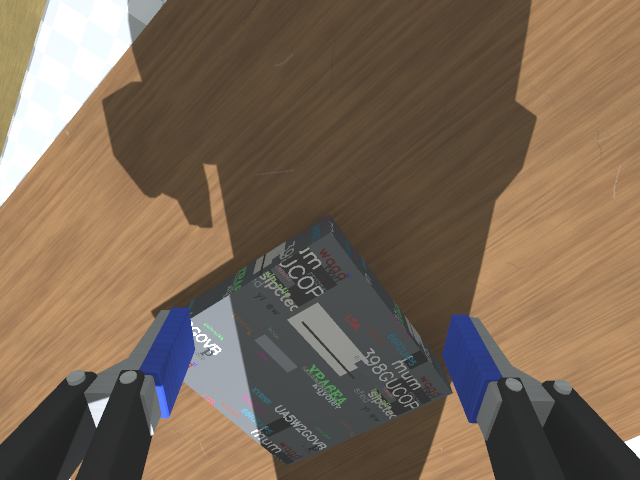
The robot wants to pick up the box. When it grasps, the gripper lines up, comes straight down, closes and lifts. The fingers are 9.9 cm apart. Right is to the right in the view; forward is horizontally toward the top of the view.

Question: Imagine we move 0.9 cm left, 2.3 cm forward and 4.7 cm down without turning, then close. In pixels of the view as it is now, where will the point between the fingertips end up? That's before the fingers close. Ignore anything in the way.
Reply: (300, 225)

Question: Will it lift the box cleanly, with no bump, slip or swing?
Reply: No.

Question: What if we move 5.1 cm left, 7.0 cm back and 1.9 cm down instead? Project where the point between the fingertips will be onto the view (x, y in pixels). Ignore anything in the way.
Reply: (221, 412)

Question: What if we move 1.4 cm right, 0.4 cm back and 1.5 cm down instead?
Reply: (353, 316)

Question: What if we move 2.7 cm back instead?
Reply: (320, 381)

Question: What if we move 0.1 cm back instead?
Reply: (320, 335)
